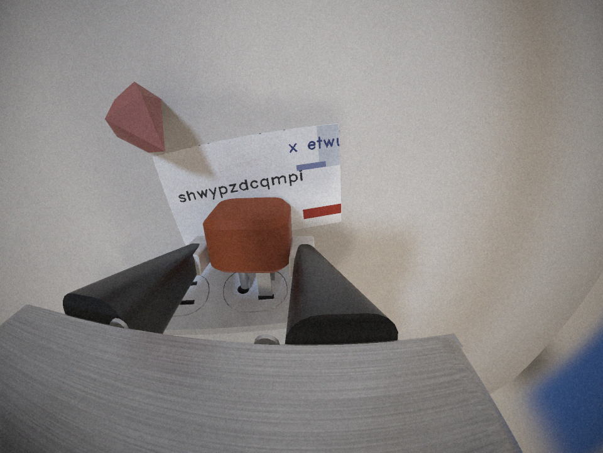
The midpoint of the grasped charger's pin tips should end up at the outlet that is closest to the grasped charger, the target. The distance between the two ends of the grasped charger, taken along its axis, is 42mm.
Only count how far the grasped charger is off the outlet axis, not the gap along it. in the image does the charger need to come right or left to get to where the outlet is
left

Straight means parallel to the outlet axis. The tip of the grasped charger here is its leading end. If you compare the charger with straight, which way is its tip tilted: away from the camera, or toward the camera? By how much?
Toward the camera, 11 degrees

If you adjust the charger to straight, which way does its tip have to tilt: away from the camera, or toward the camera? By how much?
Away from the camera, 11 degrees

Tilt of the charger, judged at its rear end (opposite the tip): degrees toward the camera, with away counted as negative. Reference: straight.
-11°

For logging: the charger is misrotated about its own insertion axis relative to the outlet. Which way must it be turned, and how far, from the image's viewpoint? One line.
counterclockwise 10 degrees

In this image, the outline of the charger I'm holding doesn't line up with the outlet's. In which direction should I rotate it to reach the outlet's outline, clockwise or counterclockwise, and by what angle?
Counterclockwise, 10°.
